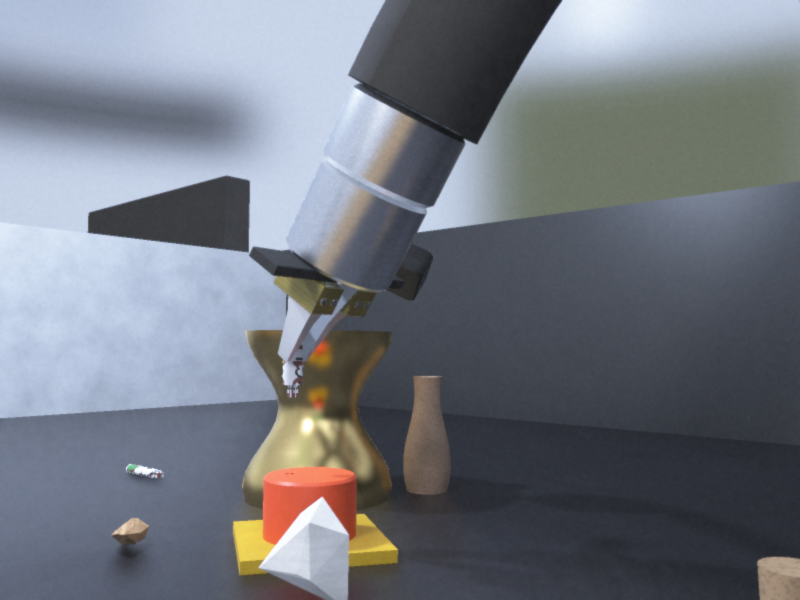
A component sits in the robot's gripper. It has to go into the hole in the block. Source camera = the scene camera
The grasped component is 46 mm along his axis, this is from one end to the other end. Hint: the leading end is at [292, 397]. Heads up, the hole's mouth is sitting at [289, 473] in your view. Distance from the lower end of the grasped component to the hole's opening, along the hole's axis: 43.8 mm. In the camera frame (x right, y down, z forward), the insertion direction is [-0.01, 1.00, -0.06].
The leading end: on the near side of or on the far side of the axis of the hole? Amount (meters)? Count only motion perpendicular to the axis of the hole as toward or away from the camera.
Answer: Unclear from this view: somewhere between 0.0010 m to the near side and 0.0130 m to the far side. I'd look again from closer, or from another side.
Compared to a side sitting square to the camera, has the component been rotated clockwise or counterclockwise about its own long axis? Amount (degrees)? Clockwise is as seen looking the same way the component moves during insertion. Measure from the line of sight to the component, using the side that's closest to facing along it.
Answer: Can't tell exactly from this view: somewhere between 3 degrees clockwise and 54 degrees counterclockwise. A closer look or another angle would help.
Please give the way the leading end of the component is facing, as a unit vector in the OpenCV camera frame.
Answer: [0.00, 1.00, -0.07]
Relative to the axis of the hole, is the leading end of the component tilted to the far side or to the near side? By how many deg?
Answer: Can't tell exactly from this view: somewhere between 10 degrees to the near side and 19 degrees to the far side. A closer look or another angle would help.
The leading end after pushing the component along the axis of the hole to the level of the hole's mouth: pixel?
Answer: [291, 473]
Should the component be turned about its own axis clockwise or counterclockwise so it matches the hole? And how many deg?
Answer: Hard to tell from this view: probably between 28 degrees clockwise and 30 degrees counterclockwise. A closer look or another angle would help.
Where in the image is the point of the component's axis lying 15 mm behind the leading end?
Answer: [292, 371]
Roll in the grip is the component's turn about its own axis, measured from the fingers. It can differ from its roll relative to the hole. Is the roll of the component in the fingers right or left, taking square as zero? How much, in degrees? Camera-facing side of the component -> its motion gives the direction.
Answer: Hard to tell from this view: probably between 60 degrees left and 3 degrees left. I'd look again from closer, or from another side.
